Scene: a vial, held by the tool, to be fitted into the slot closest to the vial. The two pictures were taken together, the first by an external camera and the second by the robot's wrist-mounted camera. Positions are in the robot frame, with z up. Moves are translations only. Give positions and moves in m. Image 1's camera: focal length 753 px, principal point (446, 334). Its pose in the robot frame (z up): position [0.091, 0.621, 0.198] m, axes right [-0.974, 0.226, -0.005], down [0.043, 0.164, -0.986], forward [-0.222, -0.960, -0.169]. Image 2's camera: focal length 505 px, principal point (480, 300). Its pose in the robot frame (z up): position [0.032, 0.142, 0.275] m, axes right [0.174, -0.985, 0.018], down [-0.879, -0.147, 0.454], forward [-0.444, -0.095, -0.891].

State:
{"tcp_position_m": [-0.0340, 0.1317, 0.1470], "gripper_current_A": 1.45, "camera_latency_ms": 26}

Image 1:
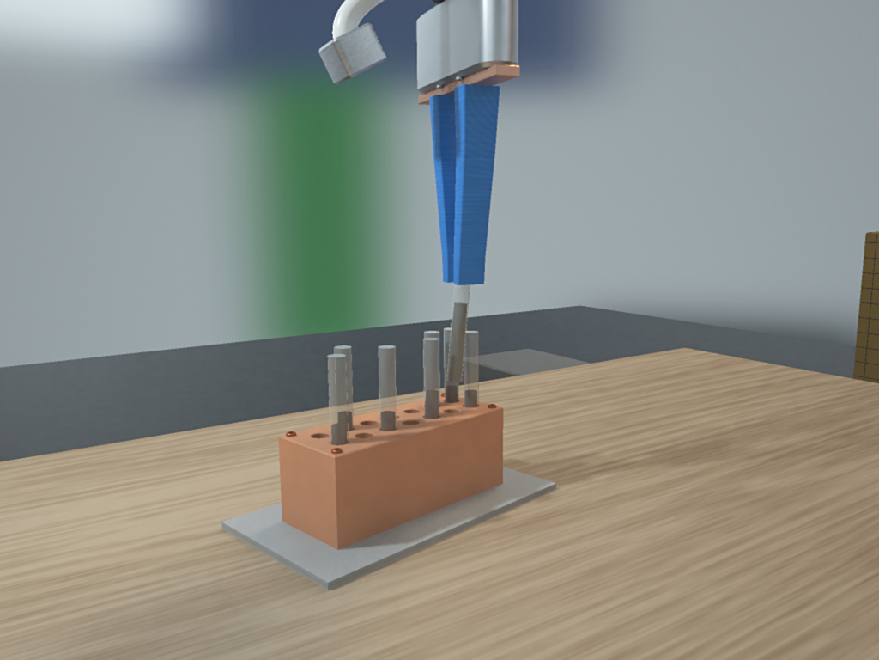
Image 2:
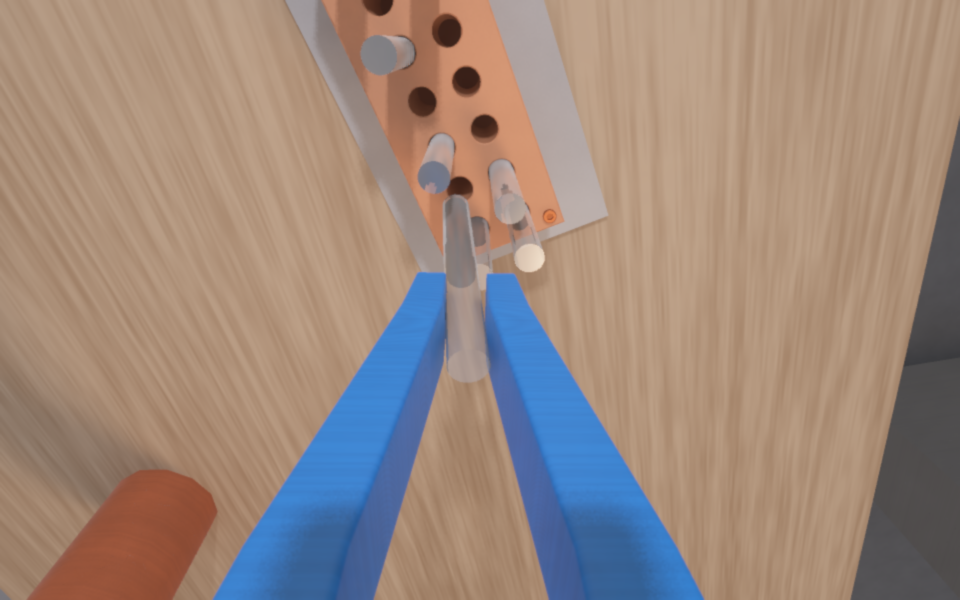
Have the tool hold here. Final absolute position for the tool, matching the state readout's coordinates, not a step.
[-0.0340, 0.1317, 0.1470]
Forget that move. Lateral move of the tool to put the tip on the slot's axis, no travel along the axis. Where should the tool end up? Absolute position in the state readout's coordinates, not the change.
[-0.0327, 0.1305, 0.1470]
